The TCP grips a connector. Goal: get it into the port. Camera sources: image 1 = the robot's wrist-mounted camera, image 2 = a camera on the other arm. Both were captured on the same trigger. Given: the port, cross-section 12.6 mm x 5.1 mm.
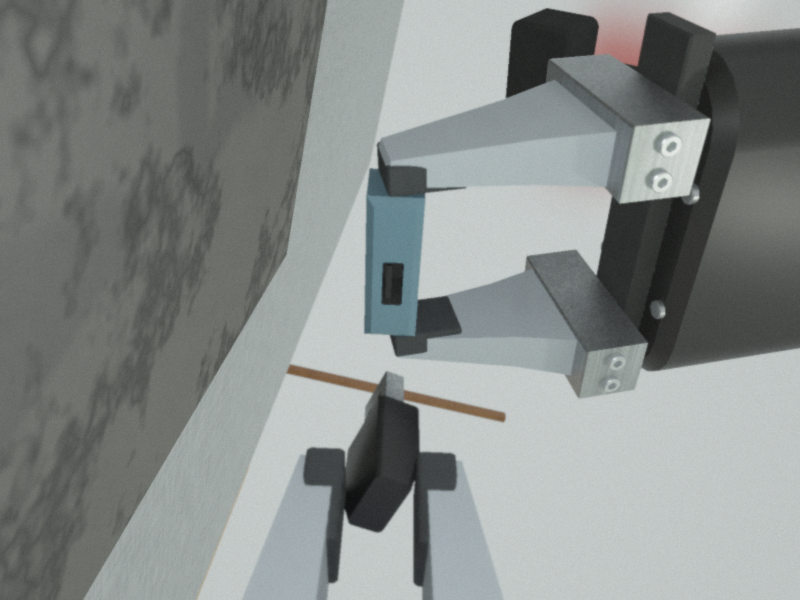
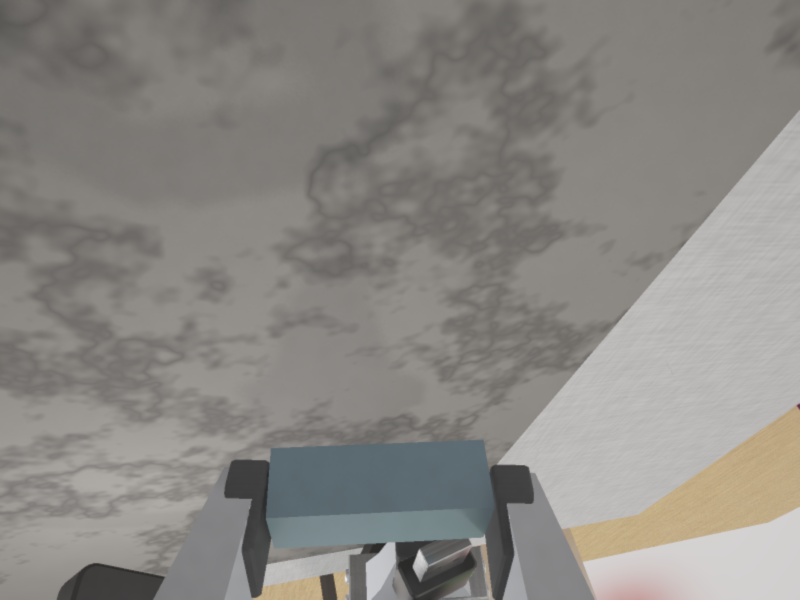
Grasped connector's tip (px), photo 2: (446, 546)

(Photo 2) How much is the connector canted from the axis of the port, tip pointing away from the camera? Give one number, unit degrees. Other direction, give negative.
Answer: 1
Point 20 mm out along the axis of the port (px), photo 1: (390, 337)
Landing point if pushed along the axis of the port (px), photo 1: (387, 328)

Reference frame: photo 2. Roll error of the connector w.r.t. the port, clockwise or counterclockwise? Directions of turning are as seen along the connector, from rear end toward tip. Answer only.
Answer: Clockwise

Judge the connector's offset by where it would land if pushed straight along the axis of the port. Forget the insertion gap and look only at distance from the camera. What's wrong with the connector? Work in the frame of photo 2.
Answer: Too far from the camera.

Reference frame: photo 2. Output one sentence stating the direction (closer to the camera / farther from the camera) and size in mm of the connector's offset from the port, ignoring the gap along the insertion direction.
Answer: The connector is 4.5 mm farther from the camera.
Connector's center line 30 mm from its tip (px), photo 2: (427, 587)
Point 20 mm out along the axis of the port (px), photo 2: (387, 548)
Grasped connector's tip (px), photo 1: (384, 391)
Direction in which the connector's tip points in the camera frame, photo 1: [0.01, -0.54, 0.84]
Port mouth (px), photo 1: (392, 284)
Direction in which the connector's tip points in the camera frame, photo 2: [0.11, -0.65, -0.75]
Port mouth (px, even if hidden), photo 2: (390, 513)

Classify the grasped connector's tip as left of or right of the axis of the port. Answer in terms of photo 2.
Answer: Right

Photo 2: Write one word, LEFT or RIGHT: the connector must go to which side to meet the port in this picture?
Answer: LEFT
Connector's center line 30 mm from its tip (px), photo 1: (379, 498)

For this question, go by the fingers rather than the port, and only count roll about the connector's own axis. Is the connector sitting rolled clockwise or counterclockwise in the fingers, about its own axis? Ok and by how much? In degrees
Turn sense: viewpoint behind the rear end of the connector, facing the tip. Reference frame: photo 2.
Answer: Clockwise, 22°

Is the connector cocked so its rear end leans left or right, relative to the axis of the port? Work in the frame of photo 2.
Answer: Left

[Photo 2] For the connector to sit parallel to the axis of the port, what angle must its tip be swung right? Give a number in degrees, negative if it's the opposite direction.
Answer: -4
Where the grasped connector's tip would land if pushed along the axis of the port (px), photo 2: (457, 506)
